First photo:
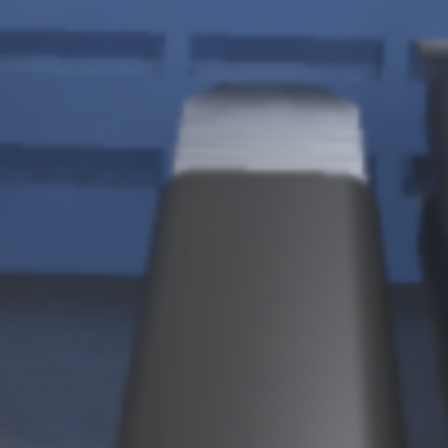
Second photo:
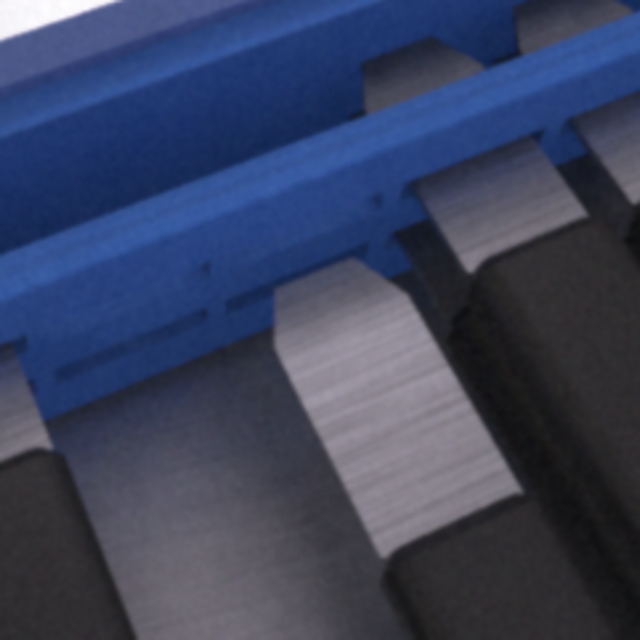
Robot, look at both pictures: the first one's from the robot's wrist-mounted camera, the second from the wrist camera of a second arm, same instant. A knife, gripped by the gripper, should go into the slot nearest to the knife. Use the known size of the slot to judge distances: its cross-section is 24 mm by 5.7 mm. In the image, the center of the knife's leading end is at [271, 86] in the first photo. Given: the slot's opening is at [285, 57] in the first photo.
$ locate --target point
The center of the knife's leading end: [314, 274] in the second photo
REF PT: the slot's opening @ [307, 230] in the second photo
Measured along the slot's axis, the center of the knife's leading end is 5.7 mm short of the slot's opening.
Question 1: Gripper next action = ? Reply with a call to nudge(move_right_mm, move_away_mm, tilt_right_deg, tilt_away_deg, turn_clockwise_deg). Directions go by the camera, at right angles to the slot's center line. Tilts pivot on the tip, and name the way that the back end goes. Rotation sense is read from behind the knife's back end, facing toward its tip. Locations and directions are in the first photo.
nudge(1.7, -1.7, 0, 0, 0)
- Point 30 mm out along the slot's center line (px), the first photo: [286, 151]
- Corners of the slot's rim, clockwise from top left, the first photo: [189, 33], [383, 38], [381, 81], [189, 76]
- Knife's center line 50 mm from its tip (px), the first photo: [266, 277]
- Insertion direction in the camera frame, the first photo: [0.01, -0.30, 0.95]
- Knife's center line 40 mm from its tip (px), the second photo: [464, 549]
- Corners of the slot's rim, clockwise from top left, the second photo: [231, 252], [384, 191], [379, 210], [229, 270]
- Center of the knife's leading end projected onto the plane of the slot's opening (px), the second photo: [295, 240]
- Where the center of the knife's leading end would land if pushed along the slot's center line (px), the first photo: [271, 70]
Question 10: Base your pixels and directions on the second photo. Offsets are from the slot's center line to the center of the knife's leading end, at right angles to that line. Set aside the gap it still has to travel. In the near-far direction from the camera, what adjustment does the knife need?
Move it nearer the camera.
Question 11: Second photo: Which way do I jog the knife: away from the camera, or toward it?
toward
